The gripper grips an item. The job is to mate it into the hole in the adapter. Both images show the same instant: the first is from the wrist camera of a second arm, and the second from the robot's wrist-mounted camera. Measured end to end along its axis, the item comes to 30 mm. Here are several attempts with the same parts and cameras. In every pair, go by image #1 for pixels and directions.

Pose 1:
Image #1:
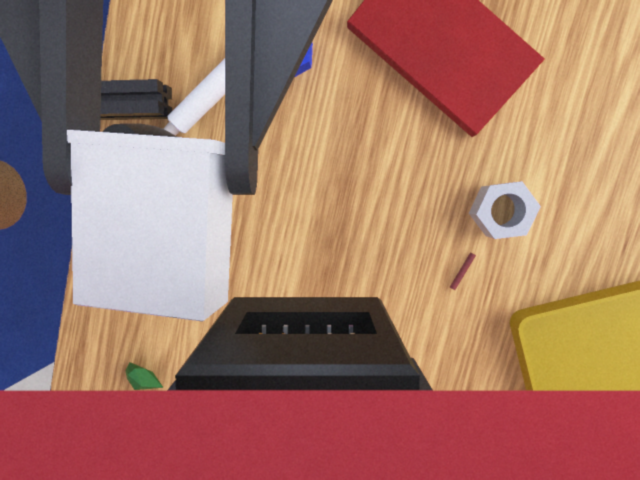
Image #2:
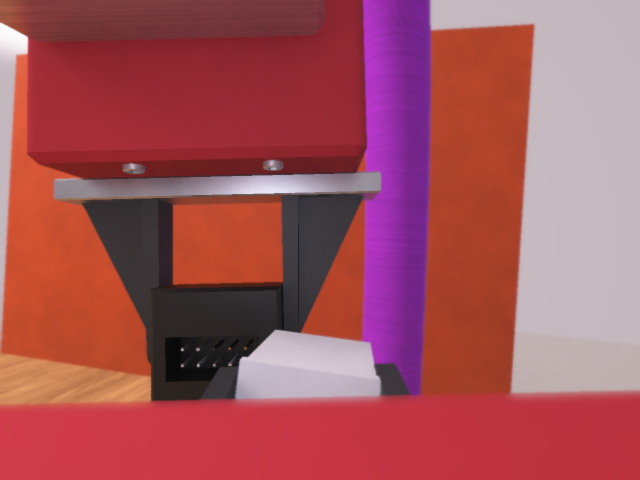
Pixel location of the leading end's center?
(154, 304)
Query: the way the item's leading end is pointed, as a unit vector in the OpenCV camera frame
[-0.08, 0.99, 0.15]

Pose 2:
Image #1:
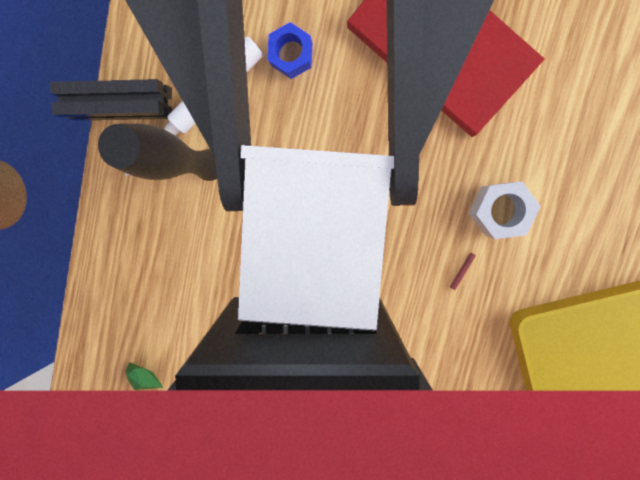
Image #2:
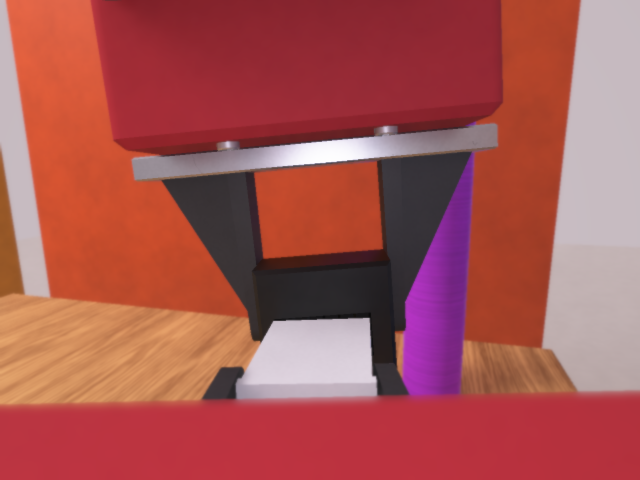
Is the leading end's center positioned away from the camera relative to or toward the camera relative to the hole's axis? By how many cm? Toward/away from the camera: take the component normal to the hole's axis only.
0.00 cm
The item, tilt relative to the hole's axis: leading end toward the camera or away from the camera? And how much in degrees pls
toward, 2 degrees
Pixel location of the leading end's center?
(308, 316)
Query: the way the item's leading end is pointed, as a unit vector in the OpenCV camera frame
[-0.07, 0.99, 0.12]

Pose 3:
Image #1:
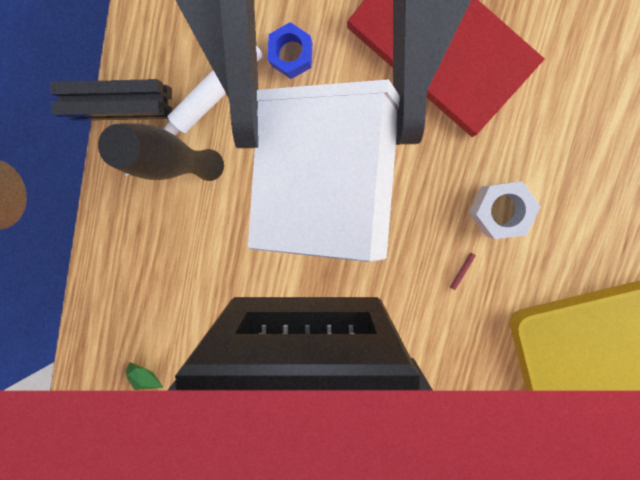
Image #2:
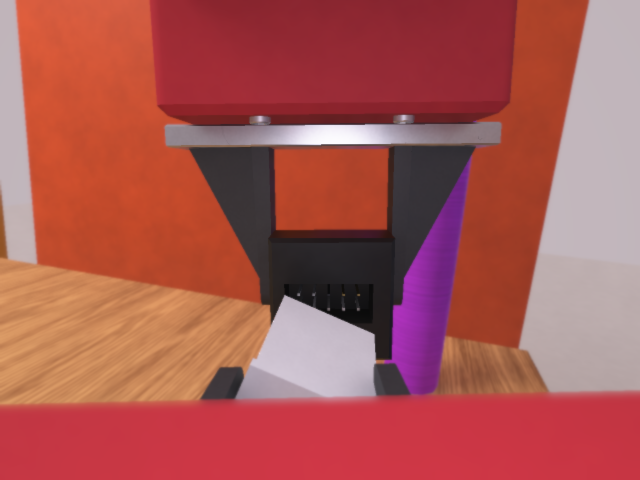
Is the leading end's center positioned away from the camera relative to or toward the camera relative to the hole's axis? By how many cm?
away, 0.29 cm
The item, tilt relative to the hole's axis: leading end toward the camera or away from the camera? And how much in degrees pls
toward, 7 degrees
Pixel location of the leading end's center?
(317, 254)
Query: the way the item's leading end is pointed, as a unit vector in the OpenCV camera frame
[-0.08, 1.00, 0.03]

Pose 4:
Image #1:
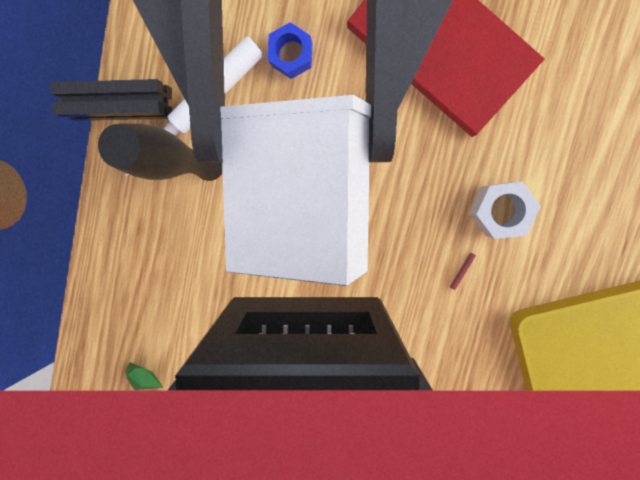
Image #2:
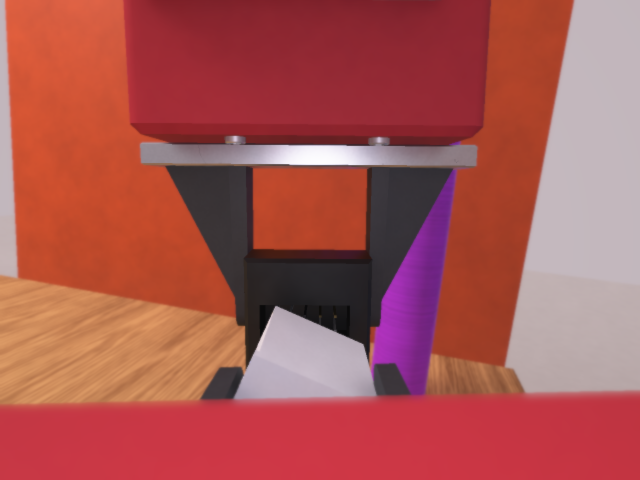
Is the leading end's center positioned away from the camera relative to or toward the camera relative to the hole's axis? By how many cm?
away, 0.15 cm
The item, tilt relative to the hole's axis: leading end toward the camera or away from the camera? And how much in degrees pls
0 degrees
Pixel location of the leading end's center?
(296, 272)
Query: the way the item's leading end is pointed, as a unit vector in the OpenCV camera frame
[0.00, 0.99, 0.15]

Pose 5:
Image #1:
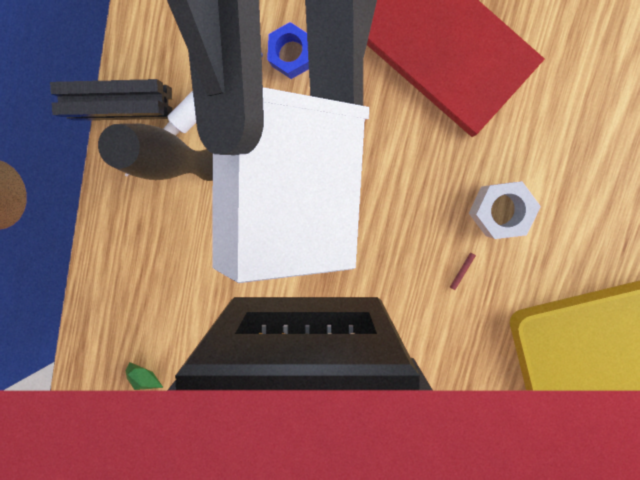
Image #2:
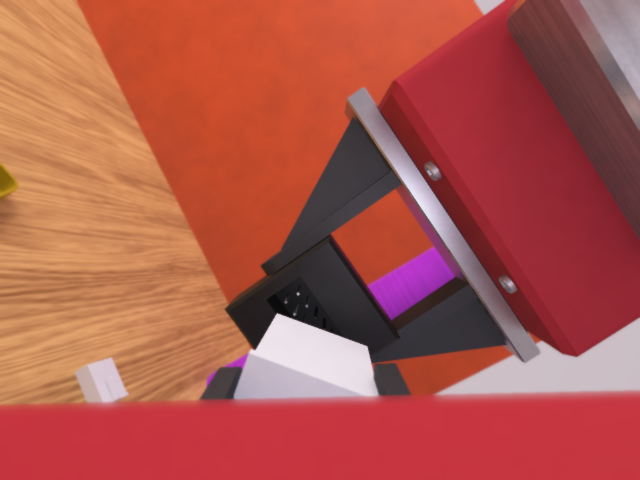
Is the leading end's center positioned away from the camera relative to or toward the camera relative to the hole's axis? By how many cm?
away, 0.06 cm
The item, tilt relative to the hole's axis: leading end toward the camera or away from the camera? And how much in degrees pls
0 degrees
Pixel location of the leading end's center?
(286, 269)
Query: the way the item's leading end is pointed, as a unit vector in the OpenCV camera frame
[-0.05, 0.99, 0.15]
